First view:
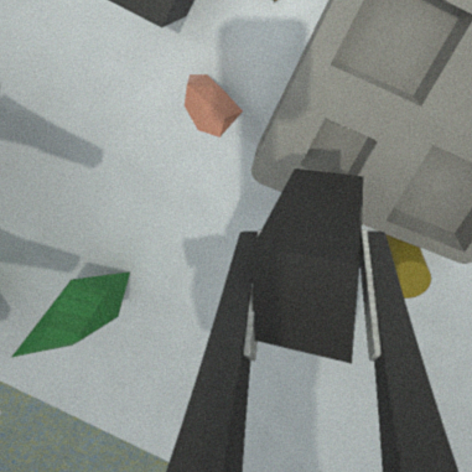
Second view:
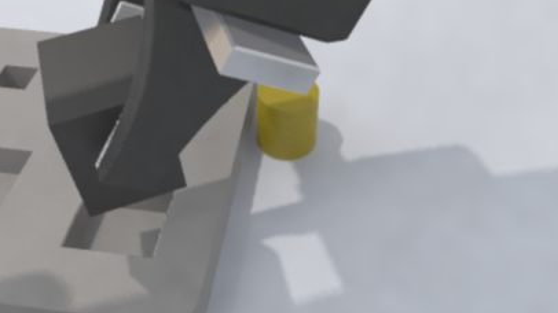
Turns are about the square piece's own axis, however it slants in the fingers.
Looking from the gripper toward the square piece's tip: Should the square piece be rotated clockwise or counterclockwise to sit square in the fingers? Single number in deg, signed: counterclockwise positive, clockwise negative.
1.0
